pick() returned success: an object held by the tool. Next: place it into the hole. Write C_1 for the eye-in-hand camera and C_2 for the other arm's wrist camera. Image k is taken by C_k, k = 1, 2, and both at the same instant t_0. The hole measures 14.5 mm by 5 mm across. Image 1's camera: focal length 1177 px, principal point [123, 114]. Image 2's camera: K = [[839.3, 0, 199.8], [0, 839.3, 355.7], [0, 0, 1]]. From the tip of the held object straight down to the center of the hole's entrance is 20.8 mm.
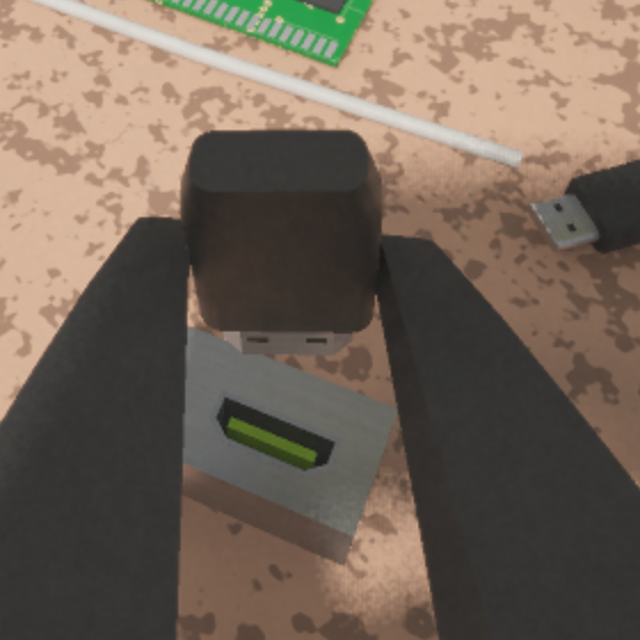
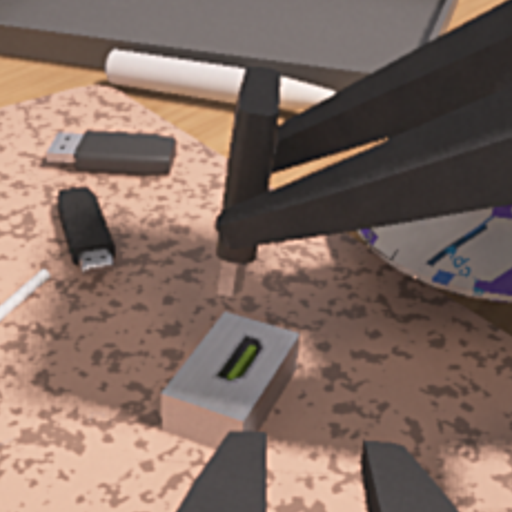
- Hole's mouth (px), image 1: [272, 436]
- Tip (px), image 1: [288, 336]
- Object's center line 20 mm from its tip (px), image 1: [283, 253]
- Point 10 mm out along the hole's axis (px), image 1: [278, 400]
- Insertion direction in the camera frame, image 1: [0.03, 0.63, 0.77]
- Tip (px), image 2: [232, 272]
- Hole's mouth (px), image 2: [242, 358]
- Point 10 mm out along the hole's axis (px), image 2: [243, 319]
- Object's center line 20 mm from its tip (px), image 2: [246, 183]
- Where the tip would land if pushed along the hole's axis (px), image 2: [230, 357]
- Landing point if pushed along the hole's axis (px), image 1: [274, 418]

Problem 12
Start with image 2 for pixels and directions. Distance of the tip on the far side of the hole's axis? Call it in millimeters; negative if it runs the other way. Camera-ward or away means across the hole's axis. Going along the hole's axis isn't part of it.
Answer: 0.4

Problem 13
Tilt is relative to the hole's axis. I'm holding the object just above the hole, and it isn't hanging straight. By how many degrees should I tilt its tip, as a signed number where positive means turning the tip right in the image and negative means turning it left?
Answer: 6°

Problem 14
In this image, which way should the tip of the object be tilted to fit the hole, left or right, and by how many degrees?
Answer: Right, 6 degrees

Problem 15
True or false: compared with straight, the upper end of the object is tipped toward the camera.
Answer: True

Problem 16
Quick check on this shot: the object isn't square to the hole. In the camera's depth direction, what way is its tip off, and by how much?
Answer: Away from the camera, 6°

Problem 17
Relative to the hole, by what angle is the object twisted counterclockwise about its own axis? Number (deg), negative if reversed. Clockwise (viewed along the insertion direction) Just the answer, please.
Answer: 20

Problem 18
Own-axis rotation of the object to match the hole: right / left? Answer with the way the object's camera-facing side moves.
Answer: Left
